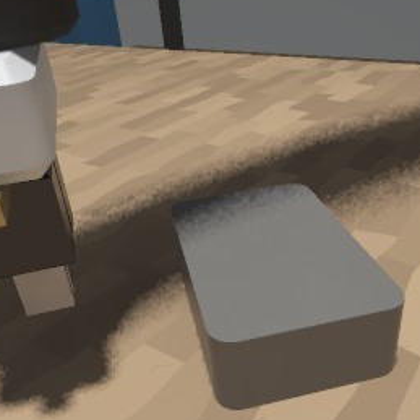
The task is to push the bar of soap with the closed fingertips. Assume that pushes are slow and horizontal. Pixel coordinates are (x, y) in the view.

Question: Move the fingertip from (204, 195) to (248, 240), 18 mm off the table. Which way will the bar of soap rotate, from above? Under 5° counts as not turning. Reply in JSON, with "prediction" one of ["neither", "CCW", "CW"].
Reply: {"prediction": "neither"}
